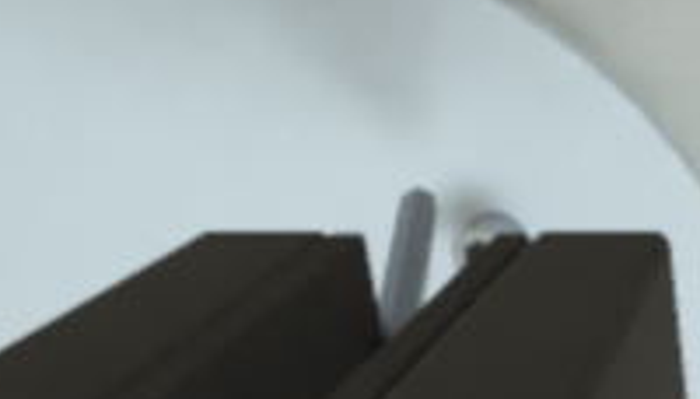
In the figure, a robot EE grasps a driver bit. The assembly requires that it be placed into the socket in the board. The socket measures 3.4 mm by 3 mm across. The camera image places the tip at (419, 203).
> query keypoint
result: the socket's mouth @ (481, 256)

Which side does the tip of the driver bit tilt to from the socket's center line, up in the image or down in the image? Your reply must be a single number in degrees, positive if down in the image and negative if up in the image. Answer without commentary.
1
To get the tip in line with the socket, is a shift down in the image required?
yes
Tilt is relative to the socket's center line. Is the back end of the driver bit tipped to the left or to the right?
right
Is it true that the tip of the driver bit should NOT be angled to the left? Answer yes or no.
yes
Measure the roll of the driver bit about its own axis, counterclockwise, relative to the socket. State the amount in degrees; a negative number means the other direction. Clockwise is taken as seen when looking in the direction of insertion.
0
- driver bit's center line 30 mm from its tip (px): (400, 309)
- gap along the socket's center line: 5.5 mm
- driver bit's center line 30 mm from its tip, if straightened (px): (259, 326)
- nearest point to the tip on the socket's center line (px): (459, 276)
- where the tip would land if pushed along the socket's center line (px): (442, 185)
